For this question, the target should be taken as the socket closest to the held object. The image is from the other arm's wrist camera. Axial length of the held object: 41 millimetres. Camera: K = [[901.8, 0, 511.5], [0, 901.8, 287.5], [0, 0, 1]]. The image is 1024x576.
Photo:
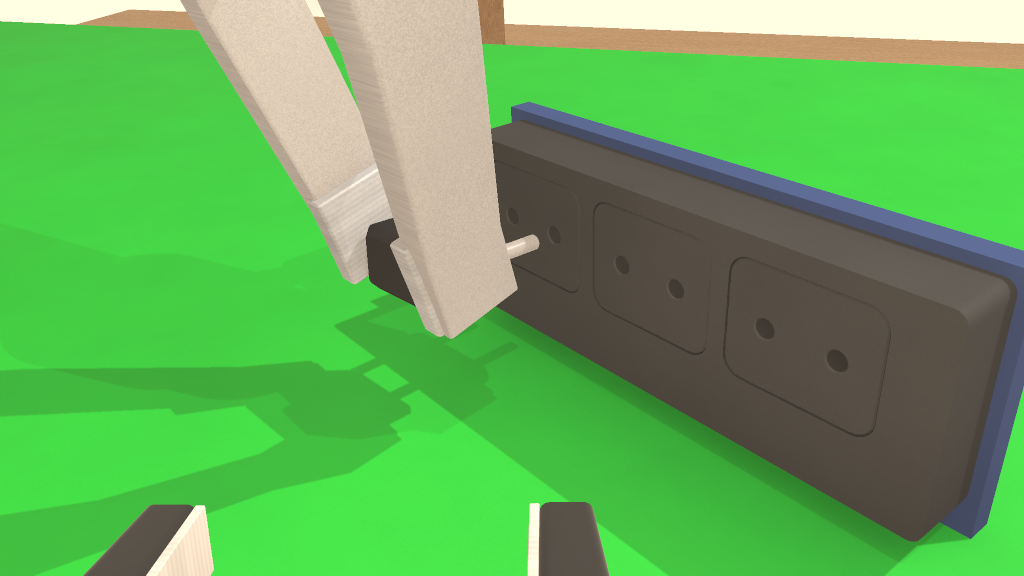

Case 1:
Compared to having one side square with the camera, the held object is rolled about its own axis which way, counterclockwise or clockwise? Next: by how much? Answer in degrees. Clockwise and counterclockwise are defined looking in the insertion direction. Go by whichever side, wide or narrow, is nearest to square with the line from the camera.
28° clockwise
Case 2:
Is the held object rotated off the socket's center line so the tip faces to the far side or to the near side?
far side
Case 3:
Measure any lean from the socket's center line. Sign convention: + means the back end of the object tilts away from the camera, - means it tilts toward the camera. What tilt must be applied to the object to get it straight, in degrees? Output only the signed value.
+6
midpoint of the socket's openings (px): (532, 225)
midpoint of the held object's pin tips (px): (512, 233)
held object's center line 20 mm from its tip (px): (459, 251)
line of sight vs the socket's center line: 54°
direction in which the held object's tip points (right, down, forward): [0.72, -0.29, 0.62]
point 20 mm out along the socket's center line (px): (479, 246)
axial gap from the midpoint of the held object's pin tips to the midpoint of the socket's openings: 8 mm
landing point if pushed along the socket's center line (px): (532, 225)
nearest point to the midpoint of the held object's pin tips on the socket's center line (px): (512, 233)
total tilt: 6°
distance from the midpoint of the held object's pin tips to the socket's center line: 0 mm
